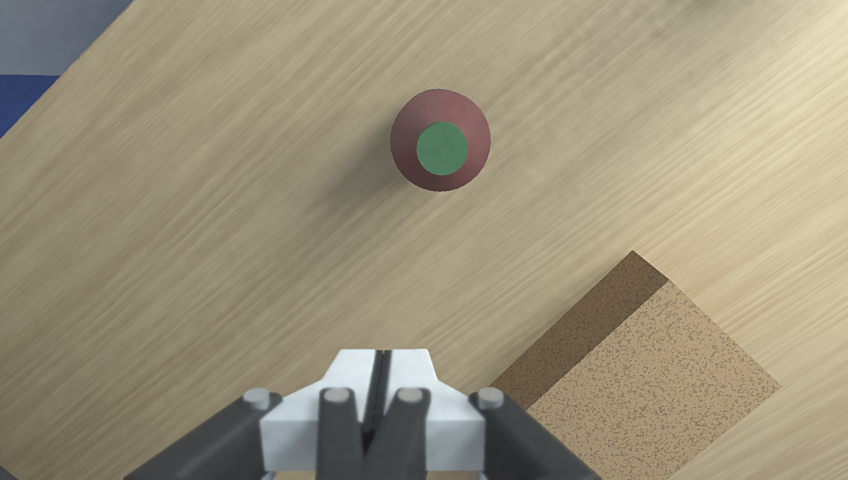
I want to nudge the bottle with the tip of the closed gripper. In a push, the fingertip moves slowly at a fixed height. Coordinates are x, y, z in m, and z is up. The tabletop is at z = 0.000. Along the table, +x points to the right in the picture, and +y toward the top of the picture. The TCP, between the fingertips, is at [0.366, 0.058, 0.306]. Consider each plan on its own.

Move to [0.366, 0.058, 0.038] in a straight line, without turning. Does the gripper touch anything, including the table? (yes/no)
yes

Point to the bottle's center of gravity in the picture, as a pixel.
[439, 136]

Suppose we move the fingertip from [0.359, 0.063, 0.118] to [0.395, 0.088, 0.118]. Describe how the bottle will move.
It starts to tip over.
